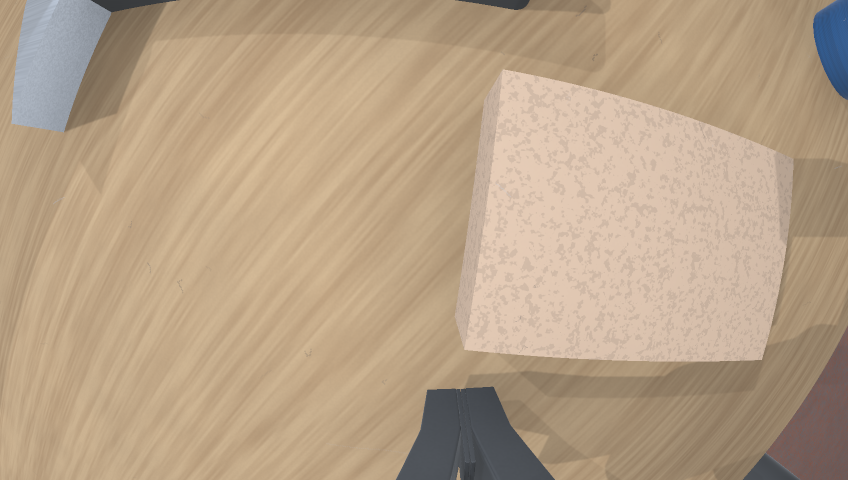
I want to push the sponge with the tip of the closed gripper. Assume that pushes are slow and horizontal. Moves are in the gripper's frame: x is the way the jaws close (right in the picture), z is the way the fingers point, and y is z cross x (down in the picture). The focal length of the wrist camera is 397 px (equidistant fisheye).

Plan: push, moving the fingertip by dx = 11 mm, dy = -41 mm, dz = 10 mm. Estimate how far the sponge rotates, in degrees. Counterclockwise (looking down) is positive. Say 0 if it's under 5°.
-18
